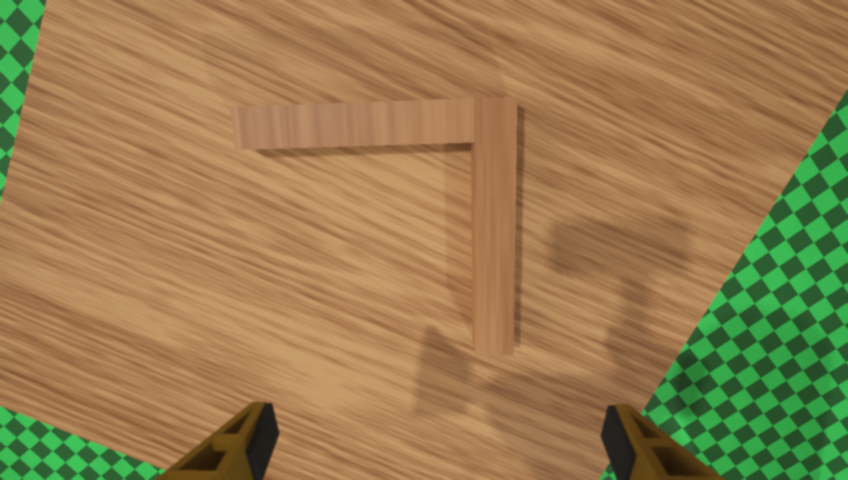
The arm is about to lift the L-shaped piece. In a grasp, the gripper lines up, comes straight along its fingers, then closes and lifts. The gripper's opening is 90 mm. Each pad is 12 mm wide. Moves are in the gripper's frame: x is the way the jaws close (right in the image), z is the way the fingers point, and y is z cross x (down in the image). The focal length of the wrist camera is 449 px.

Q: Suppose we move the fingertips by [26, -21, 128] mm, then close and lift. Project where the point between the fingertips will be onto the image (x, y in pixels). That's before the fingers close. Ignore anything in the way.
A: [488, 181]

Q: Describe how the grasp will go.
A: It's held firmly, and lifts cleanly.

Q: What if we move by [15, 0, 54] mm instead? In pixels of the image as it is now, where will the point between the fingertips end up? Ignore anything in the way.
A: [477, 303]

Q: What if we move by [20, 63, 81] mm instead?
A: [478, 373]

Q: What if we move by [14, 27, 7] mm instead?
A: [482, 459]

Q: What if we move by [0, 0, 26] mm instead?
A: [438, 354]
